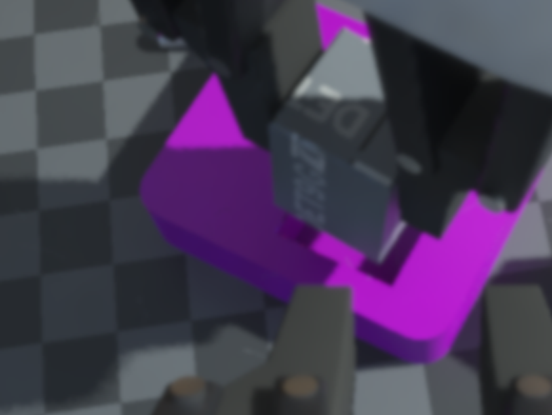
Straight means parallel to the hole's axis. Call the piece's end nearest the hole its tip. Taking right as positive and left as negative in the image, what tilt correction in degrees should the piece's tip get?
6°
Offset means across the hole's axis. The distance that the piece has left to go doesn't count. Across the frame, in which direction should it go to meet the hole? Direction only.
right
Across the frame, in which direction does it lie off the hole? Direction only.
left
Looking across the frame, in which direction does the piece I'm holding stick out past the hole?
To the left.
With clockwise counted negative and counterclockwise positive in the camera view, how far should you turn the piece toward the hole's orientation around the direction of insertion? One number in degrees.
+3°
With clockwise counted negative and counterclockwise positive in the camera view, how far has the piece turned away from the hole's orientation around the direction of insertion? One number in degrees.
-3°
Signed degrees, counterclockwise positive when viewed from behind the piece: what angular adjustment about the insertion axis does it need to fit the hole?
+3
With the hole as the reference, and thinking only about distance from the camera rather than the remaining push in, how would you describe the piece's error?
Closer to the camera than the target
